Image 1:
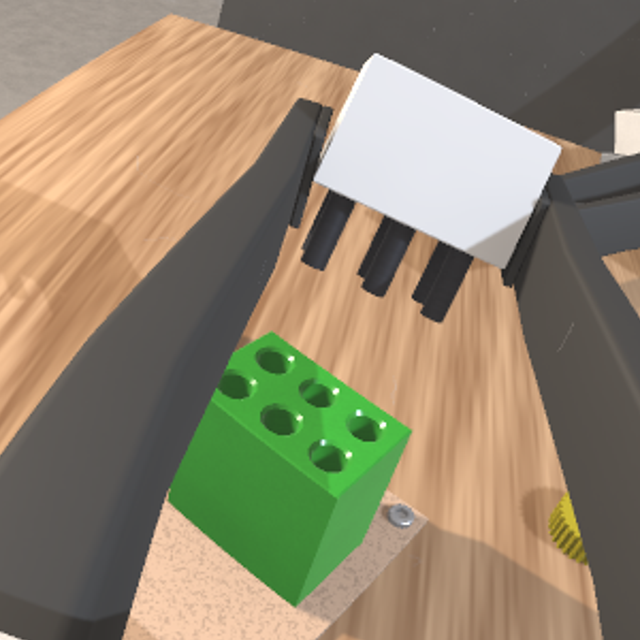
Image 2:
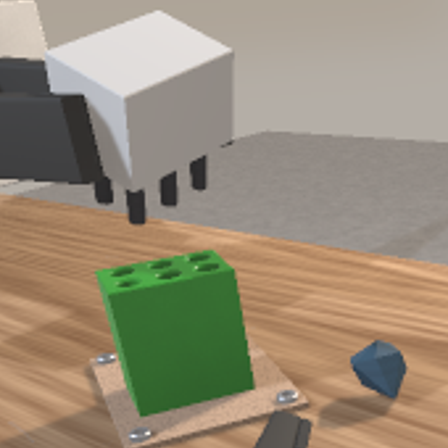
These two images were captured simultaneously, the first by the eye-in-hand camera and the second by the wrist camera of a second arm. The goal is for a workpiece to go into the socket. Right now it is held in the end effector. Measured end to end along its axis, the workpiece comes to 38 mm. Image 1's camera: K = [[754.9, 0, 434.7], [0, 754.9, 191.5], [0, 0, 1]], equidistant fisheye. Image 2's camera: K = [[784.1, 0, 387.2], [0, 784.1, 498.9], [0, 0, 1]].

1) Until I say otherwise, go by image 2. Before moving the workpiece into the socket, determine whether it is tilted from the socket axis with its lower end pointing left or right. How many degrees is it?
Left, 7°
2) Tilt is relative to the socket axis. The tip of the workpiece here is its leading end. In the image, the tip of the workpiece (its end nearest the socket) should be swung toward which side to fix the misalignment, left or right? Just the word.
right
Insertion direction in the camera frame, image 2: [0.06, 0.83, 0.56]
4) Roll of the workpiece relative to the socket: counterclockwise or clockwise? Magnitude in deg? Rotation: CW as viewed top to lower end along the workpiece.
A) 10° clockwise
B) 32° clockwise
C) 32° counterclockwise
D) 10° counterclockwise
C
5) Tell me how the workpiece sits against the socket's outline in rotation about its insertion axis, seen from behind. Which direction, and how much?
Counterclockwise, 32 degrees
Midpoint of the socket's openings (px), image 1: [300, 405]
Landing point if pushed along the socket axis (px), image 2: [172, 280]
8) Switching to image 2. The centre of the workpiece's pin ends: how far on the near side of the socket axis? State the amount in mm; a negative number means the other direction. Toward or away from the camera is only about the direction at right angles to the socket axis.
12.2
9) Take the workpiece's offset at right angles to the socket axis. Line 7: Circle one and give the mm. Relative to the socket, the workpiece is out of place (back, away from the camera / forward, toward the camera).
Forward, toward the camera, 12.2 mm
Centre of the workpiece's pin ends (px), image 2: [153, 192]
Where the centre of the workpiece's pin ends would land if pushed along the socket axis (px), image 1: [337, 379]
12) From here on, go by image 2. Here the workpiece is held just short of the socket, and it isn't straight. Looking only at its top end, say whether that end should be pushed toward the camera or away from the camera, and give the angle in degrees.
Away from the camera, 23°
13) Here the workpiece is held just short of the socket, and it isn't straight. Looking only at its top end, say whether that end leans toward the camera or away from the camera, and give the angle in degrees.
Toward the camera, 23°
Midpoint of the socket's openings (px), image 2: [163, 269]
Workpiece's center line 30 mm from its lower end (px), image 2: [145, 85]
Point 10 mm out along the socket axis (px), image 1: [312, 369]
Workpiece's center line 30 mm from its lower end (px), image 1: [438, 141]
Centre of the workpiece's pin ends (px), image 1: [369, 284]
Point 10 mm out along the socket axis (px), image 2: [156, 237]
